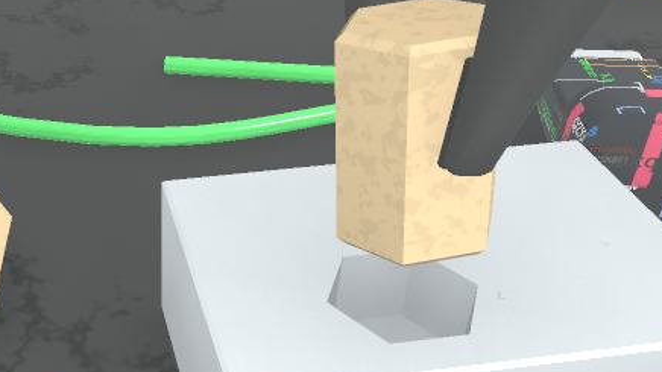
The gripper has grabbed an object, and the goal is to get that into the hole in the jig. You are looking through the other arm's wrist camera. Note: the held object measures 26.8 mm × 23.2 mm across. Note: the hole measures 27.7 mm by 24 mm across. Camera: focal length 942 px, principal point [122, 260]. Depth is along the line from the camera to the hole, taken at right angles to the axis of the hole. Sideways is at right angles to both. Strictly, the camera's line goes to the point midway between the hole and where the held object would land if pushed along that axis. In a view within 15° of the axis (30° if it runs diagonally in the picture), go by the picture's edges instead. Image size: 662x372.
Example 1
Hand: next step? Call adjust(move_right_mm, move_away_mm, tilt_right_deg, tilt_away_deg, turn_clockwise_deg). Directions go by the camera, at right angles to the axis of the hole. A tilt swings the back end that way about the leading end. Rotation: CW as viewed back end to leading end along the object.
adjust(0.2, 0.1, 8, -5, 0)
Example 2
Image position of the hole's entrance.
[402, 293]
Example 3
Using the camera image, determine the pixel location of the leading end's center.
[414, 230]
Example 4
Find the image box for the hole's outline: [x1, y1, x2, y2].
[328, 249, 476, 342]
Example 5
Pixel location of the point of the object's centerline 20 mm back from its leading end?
[418, 118]
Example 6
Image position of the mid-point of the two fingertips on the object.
[410, 137]
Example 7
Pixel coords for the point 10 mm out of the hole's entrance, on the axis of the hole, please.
[412, 248]
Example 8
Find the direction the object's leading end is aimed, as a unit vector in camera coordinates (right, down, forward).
[0.12, 0.86, 0.49]
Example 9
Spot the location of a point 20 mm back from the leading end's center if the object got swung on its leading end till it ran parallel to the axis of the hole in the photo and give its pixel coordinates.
[436, 125]
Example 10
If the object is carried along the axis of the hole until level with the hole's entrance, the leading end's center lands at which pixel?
[401, 293]
